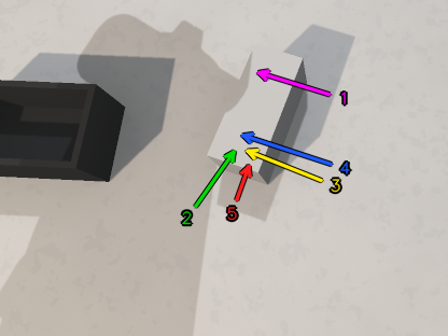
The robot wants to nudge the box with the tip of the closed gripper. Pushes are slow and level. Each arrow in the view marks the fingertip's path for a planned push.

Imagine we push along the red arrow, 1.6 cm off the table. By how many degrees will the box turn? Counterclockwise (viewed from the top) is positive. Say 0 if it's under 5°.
0
